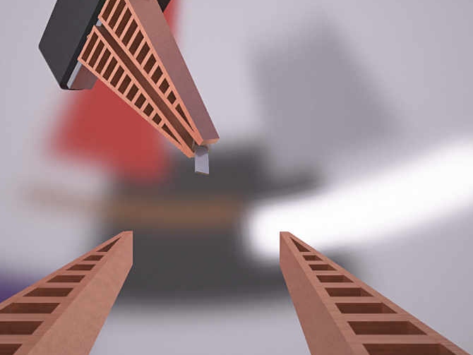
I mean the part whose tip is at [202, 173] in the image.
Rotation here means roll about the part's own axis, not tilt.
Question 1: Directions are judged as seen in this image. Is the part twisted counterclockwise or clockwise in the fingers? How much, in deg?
Counterclockwise, 11°
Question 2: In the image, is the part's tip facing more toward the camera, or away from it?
Toward
